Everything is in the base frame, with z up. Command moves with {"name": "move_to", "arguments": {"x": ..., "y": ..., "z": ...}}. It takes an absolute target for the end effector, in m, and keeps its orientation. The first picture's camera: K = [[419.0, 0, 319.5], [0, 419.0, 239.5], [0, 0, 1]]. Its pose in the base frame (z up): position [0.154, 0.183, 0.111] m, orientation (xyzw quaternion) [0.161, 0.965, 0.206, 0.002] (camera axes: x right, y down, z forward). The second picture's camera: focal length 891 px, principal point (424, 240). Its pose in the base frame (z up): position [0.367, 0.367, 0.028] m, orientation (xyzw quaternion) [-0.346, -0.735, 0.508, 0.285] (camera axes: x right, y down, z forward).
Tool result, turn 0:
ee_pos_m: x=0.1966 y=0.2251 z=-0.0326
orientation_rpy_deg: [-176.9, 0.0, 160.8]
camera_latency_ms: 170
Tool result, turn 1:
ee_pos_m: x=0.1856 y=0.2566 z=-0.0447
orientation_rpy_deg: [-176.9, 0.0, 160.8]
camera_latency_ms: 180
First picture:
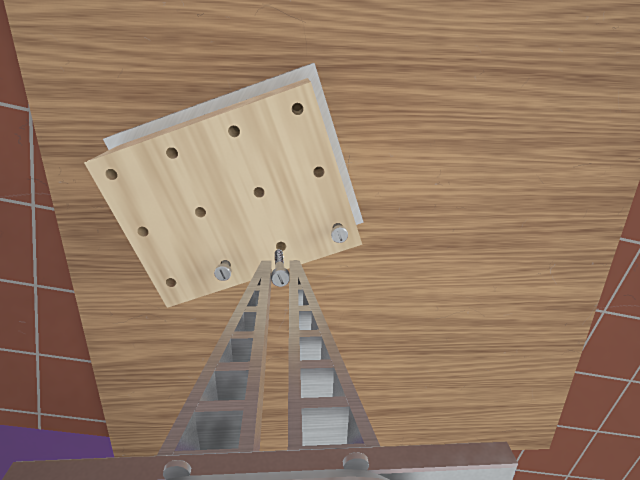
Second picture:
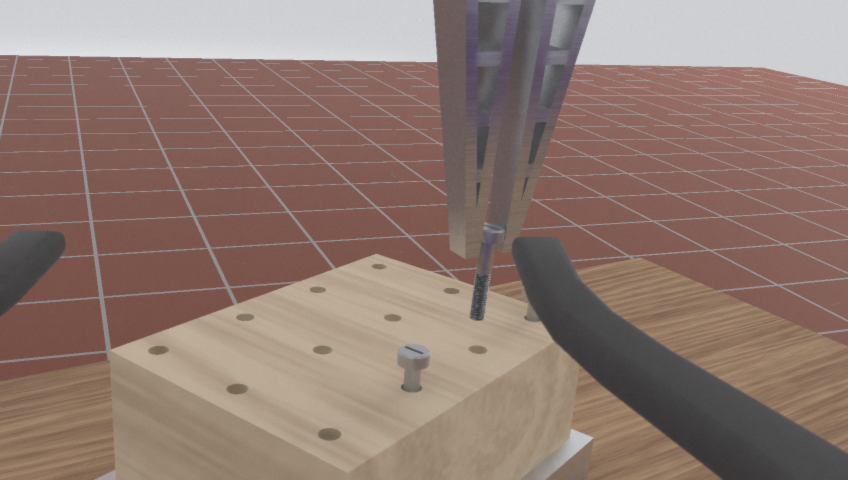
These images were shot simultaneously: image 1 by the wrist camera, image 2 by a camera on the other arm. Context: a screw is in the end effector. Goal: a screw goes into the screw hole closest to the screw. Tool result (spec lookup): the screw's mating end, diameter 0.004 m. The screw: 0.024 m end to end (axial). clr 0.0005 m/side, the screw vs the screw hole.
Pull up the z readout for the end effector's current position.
-0.0447
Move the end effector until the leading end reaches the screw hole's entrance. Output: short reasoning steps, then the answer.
Now at x=0.1856 y=0.2566 z=-0.0447
Move by x=-0.0006 y=0.0009 z=-0.0087
x: 0.1856 - 0.0006 = 0.1850
y: 0.2566 + 0.0009 = 0.2575
z: -0.0447 - 0.0087 = -0.0534
Final answer: {"name": "move_to", "arguments": {"x": 0.1850, "y": 0.2575, "z": -0.0534}}
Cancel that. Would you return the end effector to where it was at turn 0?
{"name": "move_to", "arguments": {"x": 0.1966, "y": 0.2251, "z": -0.0326}}
